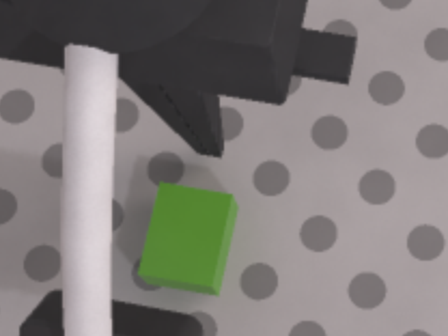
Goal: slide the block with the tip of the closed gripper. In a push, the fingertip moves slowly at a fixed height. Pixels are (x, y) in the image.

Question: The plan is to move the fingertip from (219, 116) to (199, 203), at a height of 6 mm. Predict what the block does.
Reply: It slides along with almost no turn.
